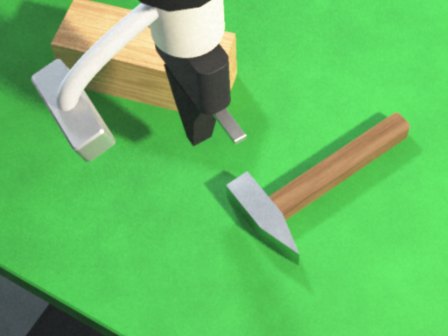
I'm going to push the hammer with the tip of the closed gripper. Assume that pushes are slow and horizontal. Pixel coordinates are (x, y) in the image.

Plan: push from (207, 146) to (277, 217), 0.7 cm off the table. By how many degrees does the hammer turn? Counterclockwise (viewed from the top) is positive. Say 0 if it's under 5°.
0
